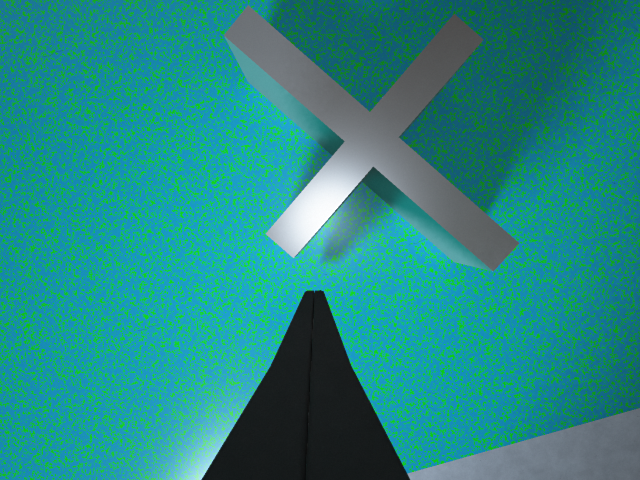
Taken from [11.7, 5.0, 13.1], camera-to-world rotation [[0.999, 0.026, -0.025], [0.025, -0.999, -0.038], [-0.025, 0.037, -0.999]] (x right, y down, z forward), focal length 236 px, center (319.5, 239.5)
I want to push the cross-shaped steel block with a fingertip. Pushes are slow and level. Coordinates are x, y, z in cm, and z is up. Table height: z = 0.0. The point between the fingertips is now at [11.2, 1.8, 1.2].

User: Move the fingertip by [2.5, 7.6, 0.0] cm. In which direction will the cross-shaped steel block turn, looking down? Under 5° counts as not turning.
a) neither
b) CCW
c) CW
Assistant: a

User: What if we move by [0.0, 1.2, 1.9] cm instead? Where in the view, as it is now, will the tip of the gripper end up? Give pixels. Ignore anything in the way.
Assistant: [312, 277]

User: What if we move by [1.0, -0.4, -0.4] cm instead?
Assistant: [333, 299]
